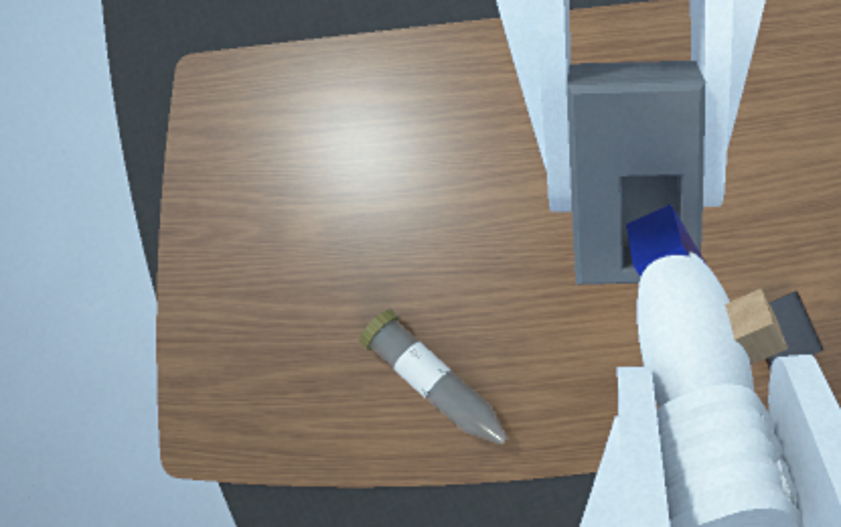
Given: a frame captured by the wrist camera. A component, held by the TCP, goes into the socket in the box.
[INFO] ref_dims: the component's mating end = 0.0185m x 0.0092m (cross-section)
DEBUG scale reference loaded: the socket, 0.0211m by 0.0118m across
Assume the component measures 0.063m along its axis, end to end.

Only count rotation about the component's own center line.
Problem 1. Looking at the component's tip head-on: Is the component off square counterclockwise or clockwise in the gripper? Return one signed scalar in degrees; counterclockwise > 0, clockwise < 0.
-25
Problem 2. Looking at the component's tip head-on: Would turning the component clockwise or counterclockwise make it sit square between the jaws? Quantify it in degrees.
25° counterclockwise
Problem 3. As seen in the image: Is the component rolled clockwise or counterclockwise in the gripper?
counterclockwise
